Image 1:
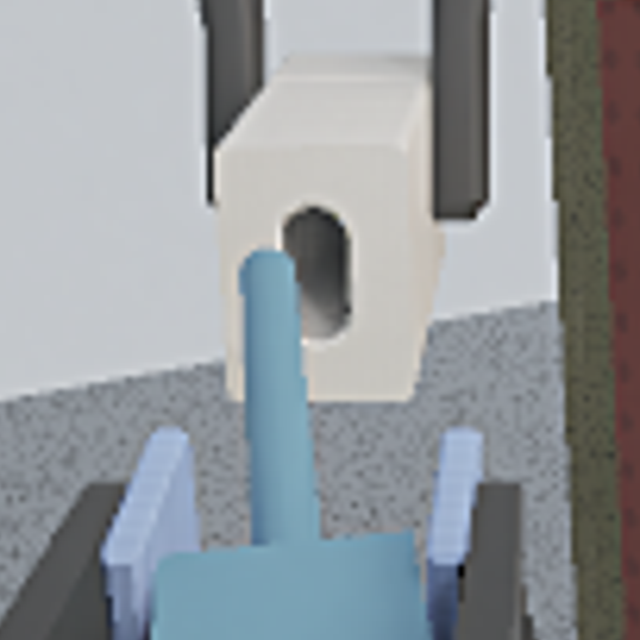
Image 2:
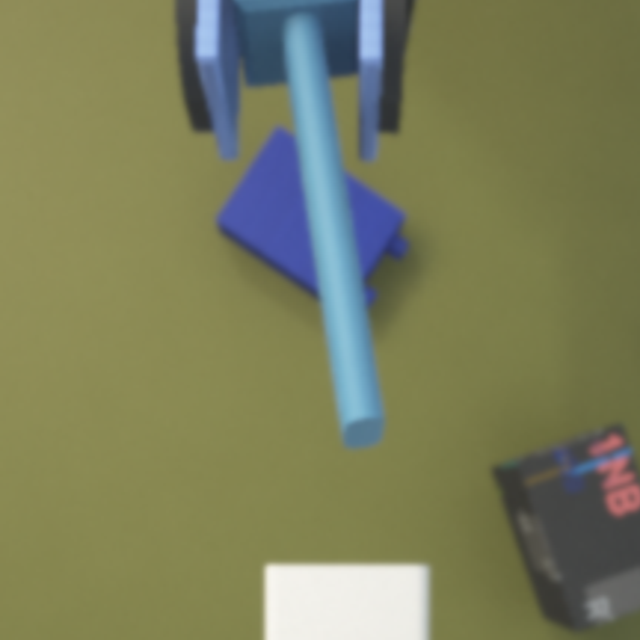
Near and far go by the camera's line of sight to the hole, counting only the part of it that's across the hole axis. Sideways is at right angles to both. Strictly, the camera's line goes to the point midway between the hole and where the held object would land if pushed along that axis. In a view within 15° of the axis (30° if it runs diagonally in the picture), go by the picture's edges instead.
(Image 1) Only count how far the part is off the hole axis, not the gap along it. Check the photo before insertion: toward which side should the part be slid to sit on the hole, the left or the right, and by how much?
The right, 2 mm
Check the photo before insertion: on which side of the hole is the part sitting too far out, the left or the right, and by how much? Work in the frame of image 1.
The left, 2 mm
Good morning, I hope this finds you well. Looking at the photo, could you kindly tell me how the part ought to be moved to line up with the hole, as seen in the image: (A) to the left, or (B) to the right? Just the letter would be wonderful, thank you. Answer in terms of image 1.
B
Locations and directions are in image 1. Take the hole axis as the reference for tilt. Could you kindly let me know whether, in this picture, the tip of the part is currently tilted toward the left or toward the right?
The tip is tilted toward the left.
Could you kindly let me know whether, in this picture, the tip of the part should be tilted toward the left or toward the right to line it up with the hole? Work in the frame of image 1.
The tip should be tilted toward the right.
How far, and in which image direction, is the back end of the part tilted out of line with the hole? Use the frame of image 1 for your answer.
11° to the right
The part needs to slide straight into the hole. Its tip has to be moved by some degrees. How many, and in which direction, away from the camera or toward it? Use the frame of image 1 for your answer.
4 degrees, away from the camera.
